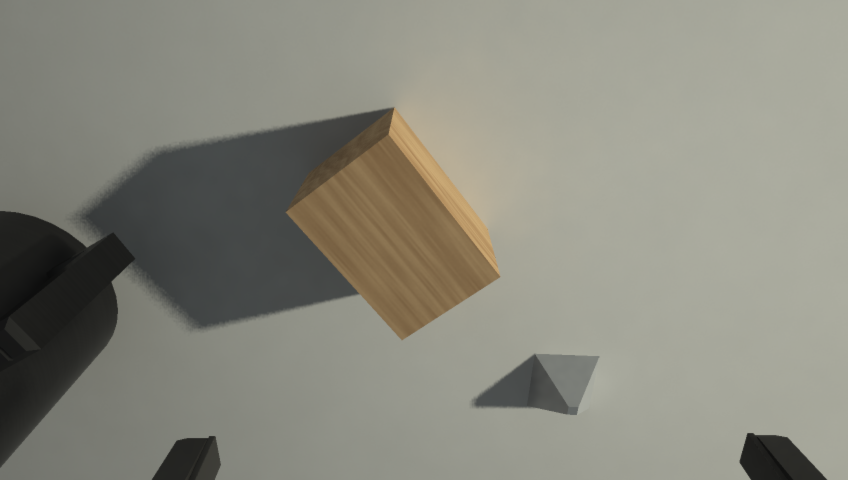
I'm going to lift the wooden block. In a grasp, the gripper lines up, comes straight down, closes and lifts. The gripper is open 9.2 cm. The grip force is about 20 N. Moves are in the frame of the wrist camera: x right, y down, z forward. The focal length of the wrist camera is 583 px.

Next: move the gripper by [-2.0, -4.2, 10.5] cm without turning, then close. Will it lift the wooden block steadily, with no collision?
Yes.
